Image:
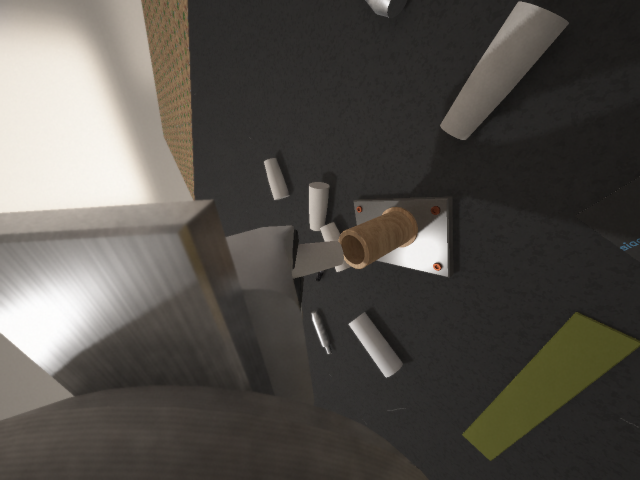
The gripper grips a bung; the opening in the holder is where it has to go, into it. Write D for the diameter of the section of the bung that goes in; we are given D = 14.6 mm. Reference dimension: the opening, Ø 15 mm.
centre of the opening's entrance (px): (352, 249)
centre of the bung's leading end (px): (338, 252)
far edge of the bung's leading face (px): (334, 255)
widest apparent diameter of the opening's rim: 31 px
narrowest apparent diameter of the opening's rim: 20 px
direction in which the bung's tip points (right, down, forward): [0.94, -0.16, 0.31]
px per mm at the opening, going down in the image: 2.1
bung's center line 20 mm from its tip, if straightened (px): (305, 268)
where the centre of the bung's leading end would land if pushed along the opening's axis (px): (345, 249)
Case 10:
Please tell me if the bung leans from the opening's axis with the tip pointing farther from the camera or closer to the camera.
closer
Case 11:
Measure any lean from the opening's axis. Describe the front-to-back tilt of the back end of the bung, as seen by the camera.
Leaning away from the camera
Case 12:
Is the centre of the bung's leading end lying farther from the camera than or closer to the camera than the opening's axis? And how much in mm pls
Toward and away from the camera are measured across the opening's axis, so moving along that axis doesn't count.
farther, 4.3 mm
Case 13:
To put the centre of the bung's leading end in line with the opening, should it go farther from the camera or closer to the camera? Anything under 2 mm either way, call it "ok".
closer
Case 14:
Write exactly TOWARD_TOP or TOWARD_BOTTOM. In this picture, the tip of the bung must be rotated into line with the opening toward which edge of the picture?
TOWARD_TOP
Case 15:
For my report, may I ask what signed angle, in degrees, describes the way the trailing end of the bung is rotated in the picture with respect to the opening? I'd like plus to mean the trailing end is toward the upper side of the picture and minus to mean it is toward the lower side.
+14°
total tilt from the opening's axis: 20°
